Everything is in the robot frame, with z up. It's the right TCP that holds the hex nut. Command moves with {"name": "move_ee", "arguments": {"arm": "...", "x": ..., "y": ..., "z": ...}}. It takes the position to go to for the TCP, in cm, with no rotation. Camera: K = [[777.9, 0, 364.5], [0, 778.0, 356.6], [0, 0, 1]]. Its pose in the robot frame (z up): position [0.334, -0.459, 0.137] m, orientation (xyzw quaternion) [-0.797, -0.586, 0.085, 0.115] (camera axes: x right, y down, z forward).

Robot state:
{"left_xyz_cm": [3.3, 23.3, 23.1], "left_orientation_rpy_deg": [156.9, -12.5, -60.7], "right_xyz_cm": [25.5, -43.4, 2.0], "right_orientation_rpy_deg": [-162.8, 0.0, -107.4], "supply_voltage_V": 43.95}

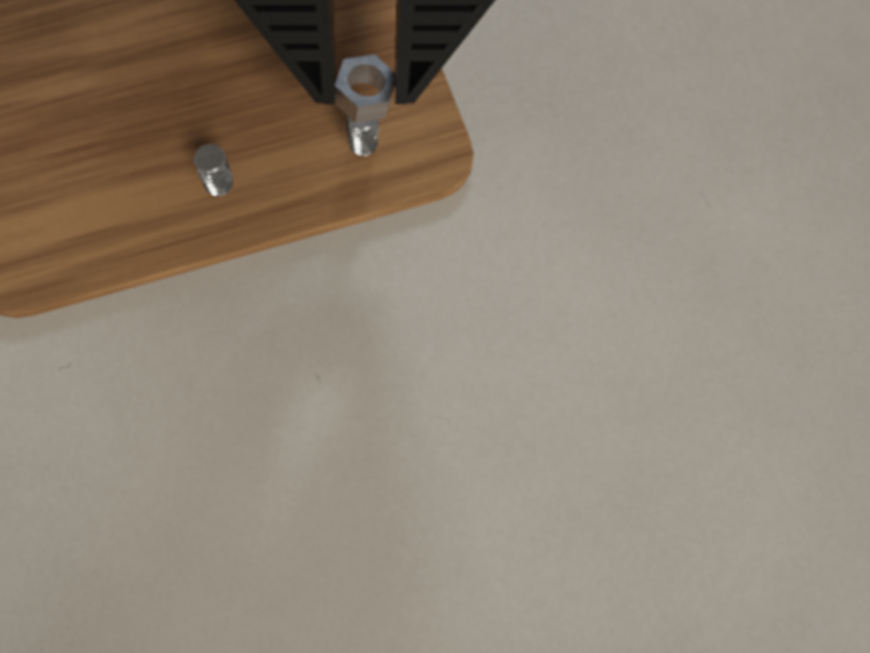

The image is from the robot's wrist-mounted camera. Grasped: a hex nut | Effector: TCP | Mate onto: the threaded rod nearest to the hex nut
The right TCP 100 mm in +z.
{"name": "move_ee", "arguments": {"arm": "right", "x": 25.5, "y": -43.4, "z": 12.0}}
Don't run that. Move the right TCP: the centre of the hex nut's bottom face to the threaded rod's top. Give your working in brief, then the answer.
Now at [25.5, -43.4, 2.0]
Move by [0.0, 0.0, -0.6]
x: 25.5 + 0.0 = 25.5
y: -43.4 + 0.0 = -43.4
z: 2.0 - 0.6 = 1.4
So: {"name": "move_ee", "arguments": {"arm": "right", "x": 25.5, "y": -43.4, "z": 1.4}}
